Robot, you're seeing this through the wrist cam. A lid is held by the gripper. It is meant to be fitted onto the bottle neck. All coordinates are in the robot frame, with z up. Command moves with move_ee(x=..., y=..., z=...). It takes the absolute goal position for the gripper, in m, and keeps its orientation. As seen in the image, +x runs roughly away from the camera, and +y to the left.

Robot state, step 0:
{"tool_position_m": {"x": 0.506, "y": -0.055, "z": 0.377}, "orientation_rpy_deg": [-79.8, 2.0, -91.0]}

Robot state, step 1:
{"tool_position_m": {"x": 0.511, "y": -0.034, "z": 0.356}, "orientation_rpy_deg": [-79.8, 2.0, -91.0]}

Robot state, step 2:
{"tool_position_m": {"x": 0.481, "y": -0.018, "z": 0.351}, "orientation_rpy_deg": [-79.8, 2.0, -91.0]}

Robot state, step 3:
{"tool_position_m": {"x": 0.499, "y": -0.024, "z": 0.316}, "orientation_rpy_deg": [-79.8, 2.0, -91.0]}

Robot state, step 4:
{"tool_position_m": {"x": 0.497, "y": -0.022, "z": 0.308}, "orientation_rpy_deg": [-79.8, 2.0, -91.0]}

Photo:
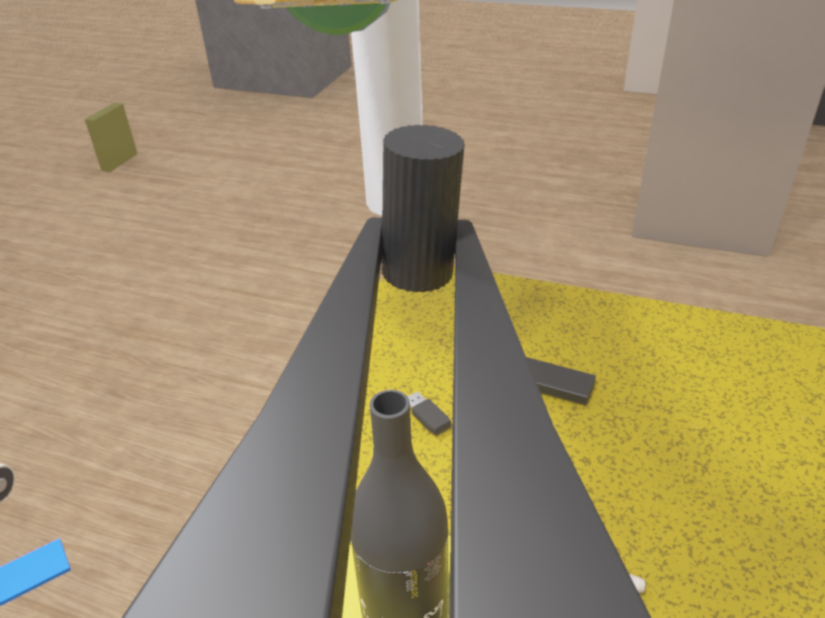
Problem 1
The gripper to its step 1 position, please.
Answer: move_ee(x=0.511, y=-0.034, z=0.356)
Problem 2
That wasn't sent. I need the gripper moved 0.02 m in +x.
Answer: move_ee(x=0.517, y=-0.022, z=0.308)
